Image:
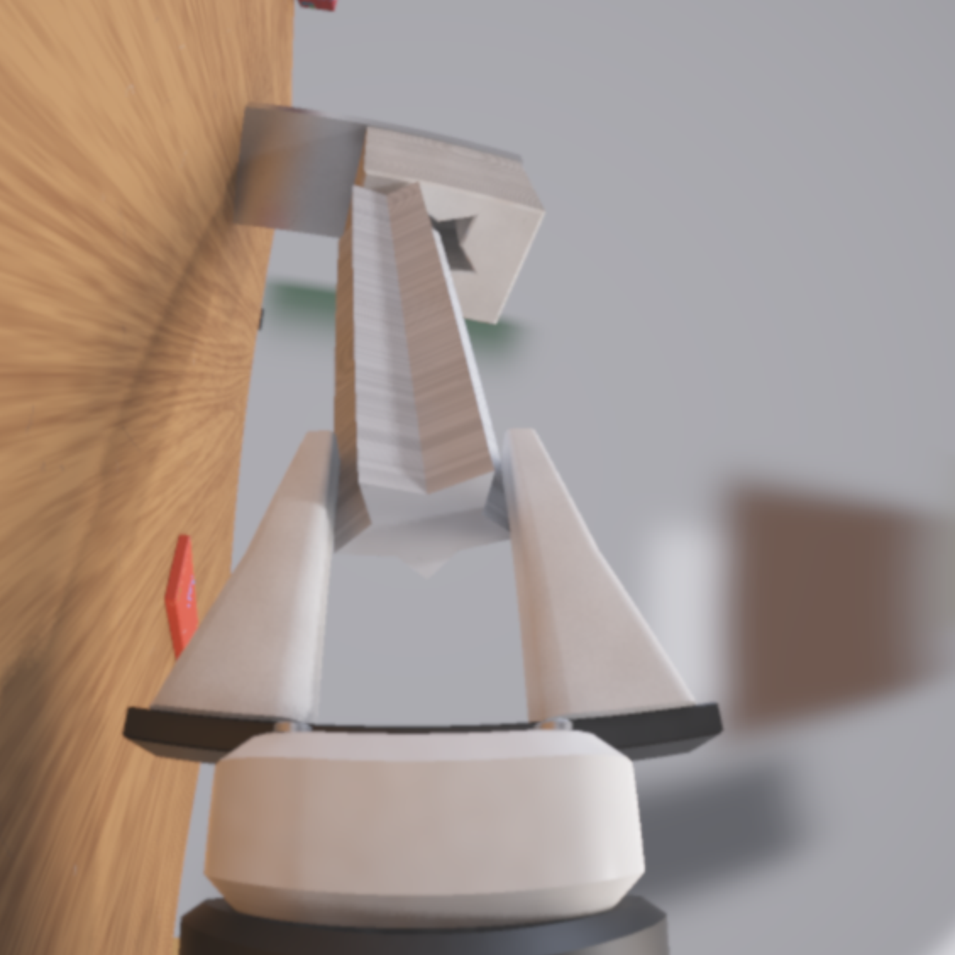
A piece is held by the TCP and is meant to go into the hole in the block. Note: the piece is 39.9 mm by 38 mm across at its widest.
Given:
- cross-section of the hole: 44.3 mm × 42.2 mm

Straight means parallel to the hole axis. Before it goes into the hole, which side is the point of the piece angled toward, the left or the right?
It's angled toward the left.
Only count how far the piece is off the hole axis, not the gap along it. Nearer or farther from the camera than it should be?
nearer
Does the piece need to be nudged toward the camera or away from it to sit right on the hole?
Away from it
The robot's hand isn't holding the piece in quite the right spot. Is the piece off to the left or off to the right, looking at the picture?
It's off to the left.
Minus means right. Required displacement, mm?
-16 mm
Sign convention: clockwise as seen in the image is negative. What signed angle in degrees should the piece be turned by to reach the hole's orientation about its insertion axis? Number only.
-15.3
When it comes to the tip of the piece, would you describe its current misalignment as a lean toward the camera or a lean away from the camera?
Away
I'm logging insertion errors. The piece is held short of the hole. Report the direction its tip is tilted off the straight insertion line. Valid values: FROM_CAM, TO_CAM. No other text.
FROM_CAM
